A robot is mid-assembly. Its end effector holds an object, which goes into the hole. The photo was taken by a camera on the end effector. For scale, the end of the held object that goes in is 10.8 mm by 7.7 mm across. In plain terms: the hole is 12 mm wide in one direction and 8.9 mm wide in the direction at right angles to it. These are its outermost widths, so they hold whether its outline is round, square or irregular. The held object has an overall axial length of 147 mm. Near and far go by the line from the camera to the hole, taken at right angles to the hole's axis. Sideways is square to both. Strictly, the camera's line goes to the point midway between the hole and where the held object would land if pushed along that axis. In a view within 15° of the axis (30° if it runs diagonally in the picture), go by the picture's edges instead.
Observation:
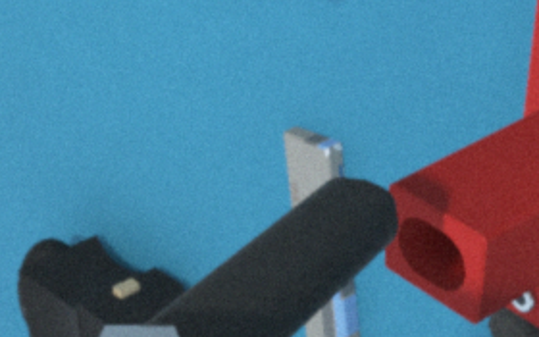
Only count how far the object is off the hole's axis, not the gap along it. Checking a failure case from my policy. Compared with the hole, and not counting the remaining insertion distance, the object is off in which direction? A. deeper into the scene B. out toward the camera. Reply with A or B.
B
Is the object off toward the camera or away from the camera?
toward the camera
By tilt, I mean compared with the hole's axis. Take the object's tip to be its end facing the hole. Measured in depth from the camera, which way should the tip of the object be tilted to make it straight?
Toward the camera
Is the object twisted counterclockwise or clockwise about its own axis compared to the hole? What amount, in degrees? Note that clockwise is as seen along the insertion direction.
clockwise, 8°
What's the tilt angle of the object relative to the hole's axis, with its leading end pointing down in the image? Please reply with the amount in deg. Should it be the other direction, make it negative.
-9
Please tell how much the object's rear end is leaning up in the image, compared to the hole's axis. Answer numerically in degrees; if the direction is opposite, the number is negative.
-9
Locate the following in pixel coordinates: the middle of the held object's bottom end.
[372, 200]
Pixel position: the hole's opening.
[431, 254]
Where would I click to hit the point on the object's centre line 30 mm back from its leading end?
[244, 310]
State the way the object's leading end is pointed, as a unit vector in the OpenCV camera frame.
[0.50, -0.29, 0.82]
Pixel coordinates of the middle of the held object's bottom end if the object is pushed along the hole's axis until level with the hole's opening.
[438, 166]
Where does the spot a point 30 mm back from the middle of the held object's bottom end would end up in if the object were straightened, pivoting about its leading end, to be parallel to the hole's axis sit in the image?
[174, 300]
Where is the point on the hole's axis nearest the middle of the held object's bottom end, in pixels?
[367, 289]
